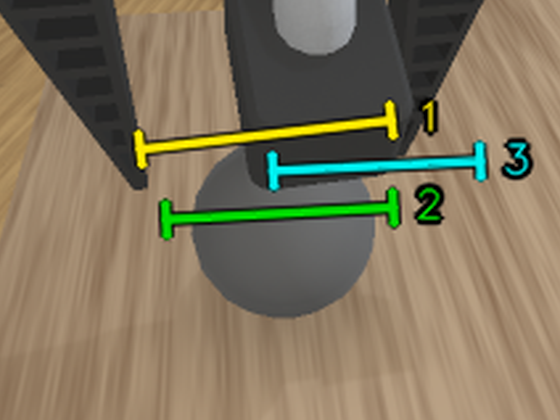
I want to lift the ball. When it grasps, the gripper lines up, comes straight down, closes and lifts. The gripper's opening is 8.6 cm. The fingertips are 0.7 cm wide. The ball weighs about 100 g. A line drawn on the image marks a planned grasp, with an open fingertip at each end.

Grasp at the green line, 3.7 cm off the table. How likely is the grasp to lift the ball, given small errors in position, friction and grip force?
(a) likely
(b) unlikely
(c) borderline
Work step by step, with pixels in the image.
Open fingertips: [166, 219] and [393, 207]
Way in: clear.
The fingers overlap it by 3.2 cm from their tips.
Width at the pads: 6.7 cm
Once gripped, the pads press on it about 10° from head-on.
Weight: about 100 g
Center of mass: [284, 226], 0.5 cm horizontally from the middle of where it's gripped
The pads can hold that.
Answer: a
